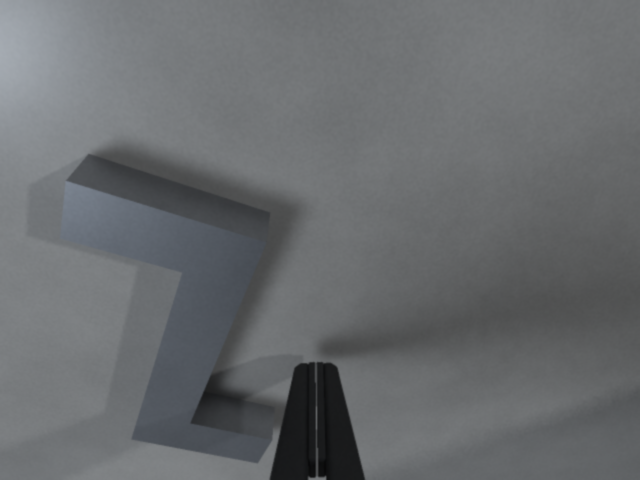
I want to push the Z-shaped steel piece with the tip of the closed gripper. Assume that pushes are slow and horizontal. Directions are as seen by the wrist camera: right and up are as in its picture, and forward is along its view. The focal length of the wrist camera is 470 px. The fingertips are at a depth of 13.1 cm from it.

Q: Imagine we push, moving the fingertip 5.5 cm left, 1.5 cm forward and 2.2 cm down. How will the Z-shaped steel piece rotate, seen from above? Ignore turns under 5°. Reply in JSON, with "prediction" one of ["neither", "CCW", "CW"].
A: {"prediction": "CW"}
